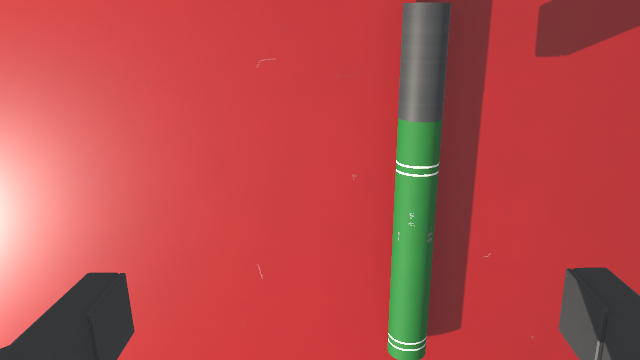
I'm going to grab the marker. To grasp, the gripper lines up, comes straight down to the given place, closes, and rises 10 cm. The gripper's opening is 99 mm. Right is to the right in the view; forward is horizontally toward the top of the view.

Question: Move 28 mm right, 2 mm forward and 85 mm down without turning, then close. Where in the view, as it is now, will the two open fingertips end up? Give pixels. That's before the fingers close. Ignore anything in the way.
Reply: (284, 182) and (546, 177)

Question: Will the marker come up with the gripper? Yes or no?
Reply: Yes
